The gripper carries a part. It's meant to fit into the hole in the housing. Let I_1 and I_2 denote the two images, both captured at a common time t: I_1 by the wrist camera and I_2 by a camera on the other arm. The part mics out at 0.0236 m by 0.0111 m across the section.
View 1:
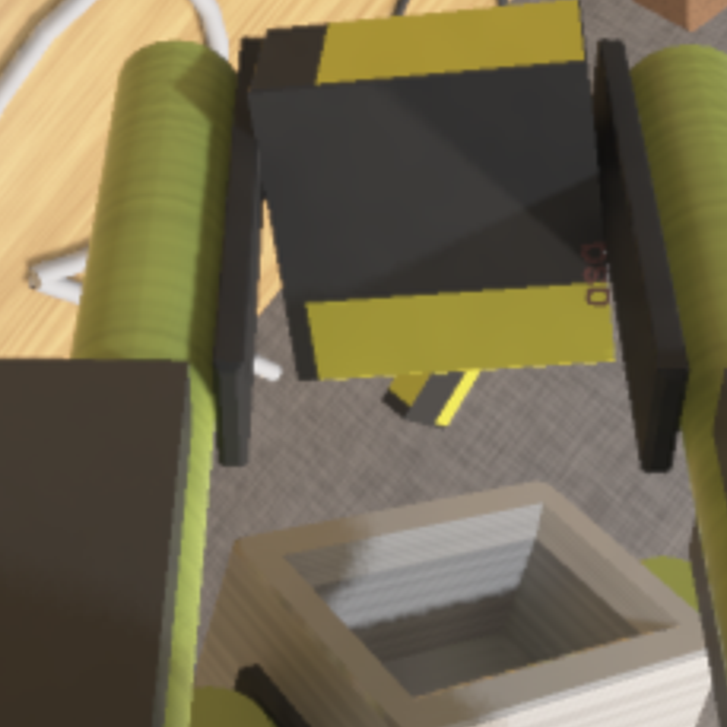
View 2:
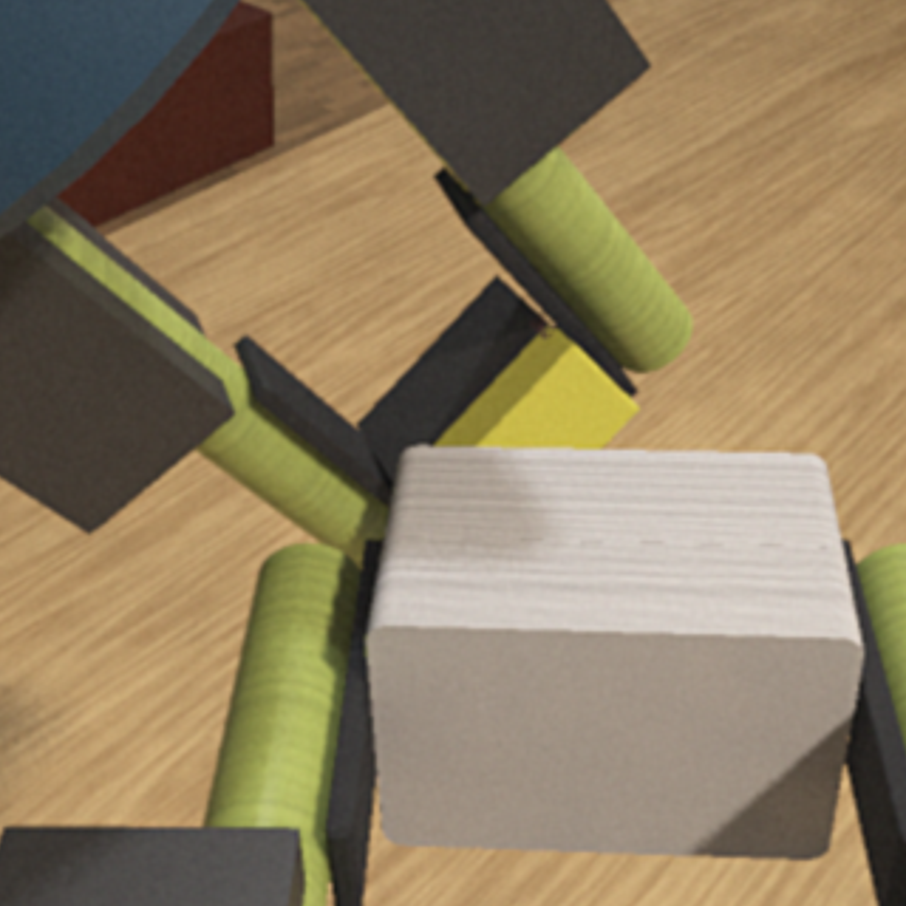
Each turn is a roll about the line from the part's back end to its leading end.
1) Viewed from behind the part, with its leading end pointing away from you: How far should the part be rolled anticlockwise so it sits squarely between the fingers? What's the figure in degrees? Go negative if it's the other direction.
4
